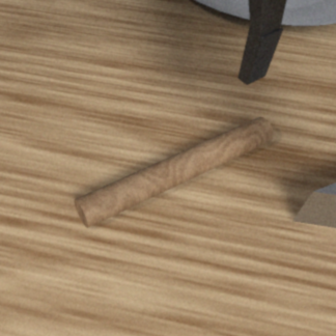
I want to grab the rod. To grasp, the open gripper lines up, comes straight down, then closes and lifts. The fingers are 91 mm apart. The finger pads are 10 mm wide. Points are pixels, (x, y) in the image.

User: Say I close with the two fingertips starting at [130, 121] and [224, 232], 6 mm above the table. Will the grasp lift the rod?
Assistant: Yes.
